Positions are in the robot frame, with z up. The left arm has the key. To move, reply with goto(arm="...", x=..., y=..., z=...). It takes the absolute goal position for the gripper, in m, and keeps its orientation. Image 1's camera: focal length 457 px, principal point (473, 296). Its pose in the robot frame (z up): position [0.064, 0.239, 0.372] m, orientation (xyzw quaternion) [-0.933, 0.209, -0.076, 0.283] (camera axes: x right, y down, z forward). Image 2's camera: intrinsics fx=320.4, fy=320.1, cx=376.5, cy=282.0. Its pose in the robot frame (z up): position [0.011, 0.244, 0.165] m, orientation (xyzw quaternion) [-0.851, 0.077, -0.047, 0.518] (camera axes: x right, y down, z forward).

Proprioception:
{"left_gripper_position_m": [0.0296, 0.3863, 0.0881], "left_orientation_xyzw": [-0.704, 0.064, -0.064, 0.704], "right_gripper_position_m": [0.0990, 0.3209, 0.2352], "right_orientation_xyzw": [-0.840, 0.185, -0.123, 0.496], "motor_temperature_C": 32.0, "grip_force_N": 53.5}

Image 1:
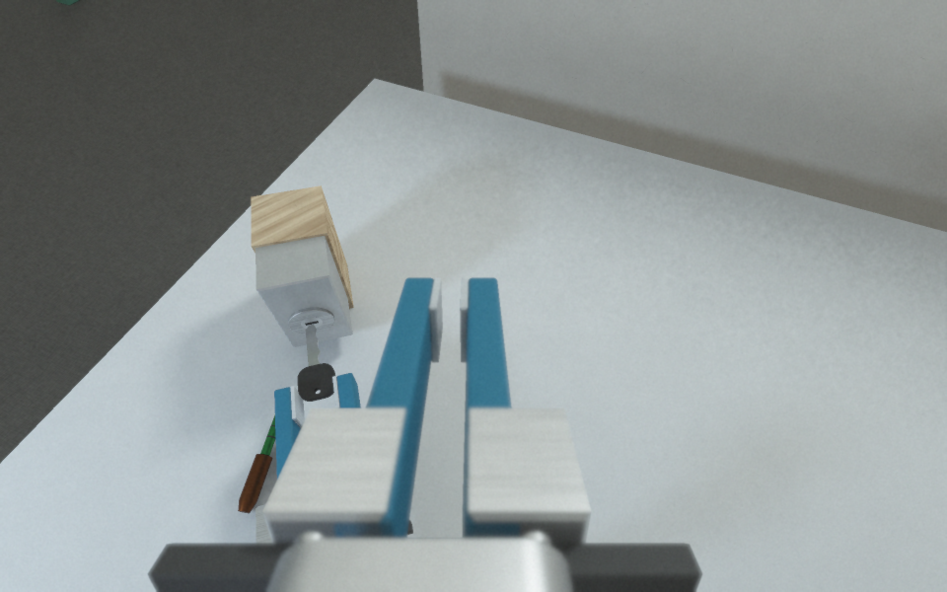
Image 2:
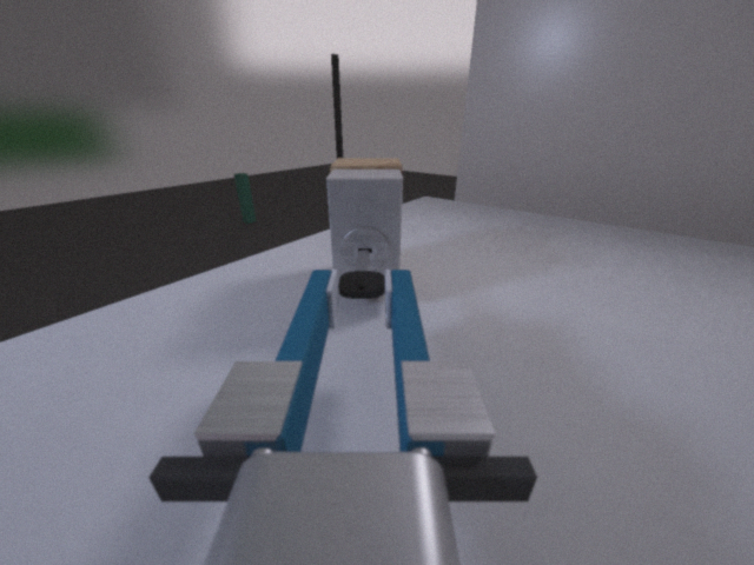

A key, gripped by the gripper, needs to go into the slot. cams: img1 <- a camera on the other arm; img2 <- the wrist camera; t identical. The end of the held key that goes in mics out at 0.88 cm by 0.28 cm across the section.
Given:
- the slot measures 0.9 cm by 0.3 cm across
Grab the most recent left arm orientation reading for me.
[-0.704, 0.064, -0.064, 0.704]
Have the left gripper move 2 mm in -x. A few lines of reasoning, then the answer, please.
Now at [0.0296, 0.3863, 0.0881]
Move by [-0.0020, 0.0000, 0.0000]
x: 0.0296 - 0.0020 = 0.0276
y: 0.3863 + 0.0000 = 0.3863
z: 0.0881 + 0.0000 = 0.0881
Final answer: goto(arm="left", x=0.0276, y=0.3863, z=0.0881)
